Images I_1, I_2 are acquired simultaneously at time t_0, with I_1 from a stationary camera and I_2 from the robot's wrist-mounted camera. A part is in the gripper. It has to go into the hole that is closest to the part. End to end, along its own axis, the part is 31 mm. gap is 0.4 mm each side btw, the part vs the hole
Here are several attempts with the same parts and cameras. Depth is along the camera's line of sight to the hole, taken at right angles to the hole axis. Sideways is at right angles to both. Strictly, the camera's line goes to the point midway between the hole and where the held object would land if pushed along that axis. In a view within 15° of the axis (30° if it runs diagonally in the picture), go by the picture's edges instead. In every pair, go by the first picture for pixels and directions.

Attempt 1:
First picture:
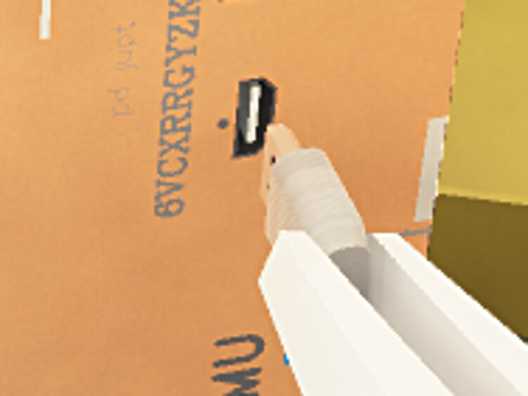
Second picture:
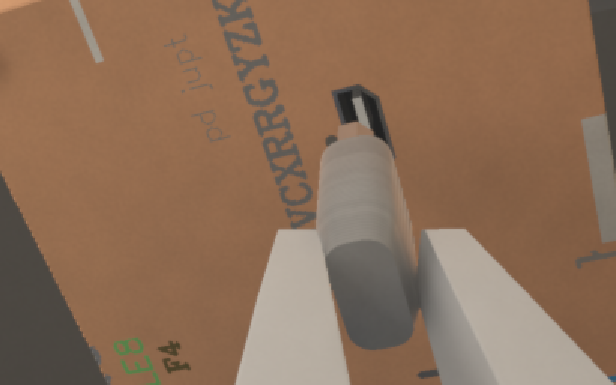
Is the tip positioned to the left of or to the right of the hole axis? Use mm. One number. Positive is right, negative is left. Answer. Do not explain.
0.0

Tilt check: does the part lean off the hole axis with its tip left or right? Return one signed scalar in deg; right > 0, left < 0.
0

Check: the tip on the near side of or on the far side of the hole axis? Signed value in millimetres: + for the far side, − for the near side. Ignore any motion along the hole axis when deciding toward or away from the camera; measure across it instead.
-0.1

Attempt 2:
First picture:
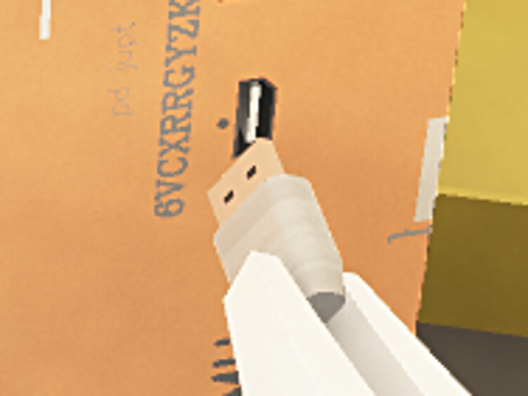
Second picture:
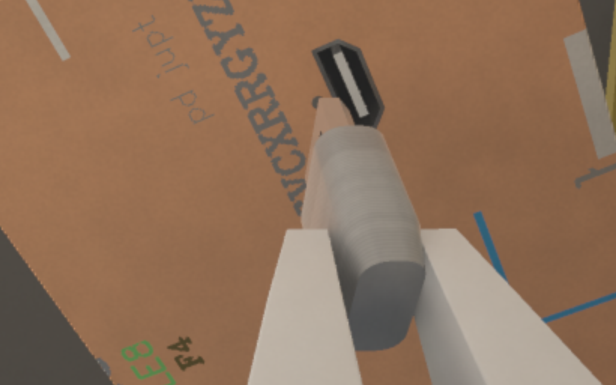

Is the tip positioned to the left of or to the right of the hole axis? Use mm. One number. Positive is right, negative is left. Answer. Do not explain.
-5.4

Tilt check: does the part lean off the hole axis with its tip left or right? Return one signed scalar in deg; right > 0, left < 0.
+5

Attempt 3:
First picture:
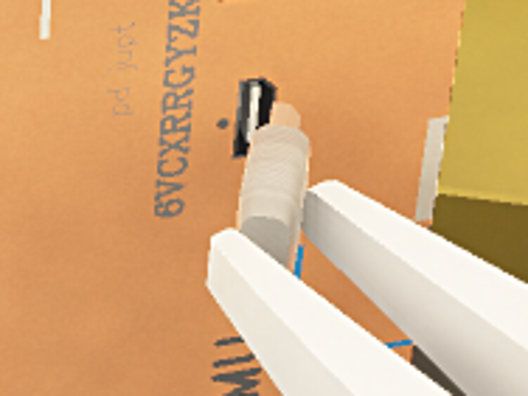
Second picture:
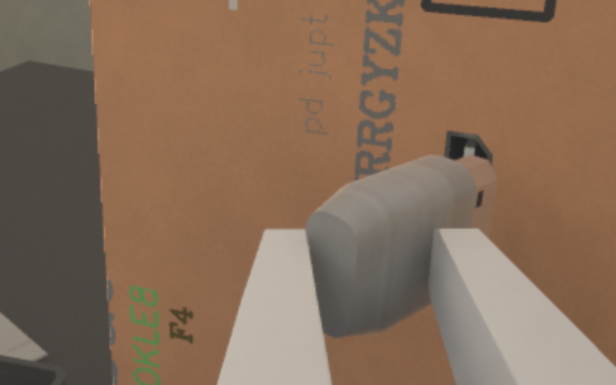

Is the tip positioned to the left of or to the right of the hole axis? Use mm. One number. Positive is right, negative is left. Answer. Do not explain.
+2.5

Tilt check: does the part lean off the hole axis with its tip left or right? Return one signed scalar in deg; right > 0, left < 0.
+21

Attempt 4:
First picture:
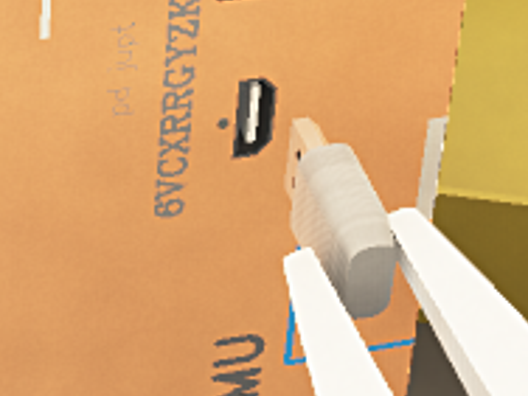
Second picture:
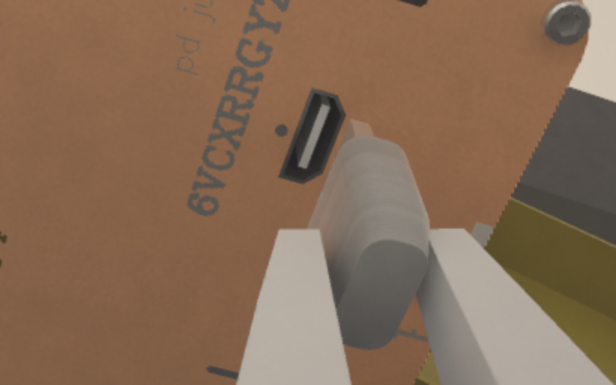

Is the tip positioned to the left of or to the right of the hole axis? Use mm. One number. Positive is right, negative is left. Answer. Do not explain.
+3.9

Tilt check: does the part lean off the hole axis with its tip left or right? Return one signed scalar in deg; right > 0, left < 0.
+1

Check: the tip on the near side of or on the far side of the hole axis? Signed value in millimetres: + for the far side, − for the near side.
-1.3

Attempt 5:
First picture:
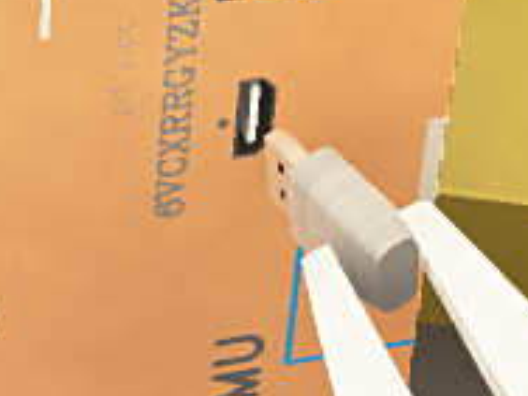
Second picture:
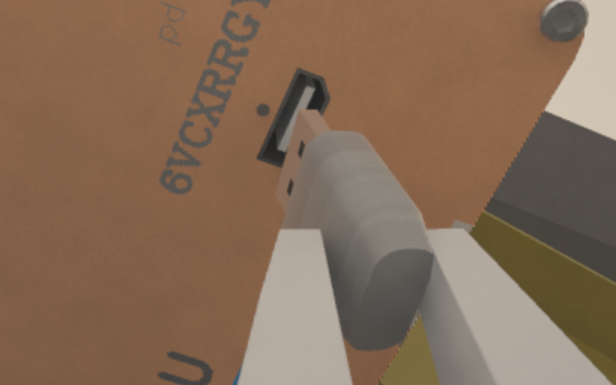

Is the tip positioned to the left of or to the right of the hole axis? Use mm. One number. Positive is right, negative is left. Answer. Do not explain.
0.0

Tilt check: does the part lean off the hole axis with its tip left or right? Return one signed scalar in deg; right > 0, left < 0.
-15

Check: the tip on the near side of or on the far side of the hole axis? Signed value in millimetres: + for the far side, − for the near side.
0.0

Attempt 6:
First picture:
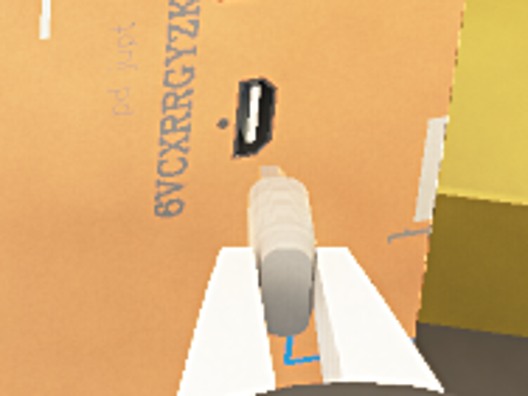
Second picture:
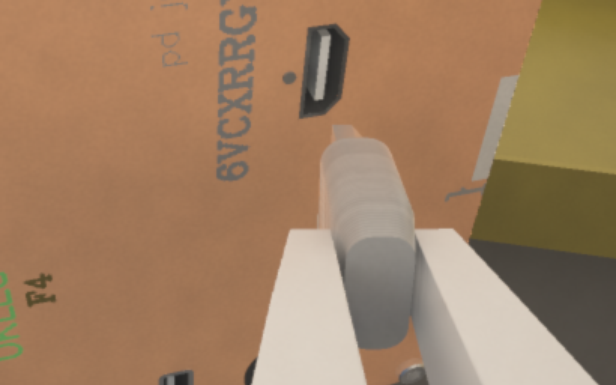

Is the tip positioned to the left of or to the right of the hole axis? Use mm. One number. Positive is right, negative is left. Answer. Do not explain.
-4.0

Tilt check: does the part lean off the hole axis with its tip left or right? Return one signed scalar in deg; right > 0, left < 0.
+8

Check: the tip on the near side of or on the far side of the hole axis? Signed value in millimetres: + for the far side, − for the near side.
+8.1
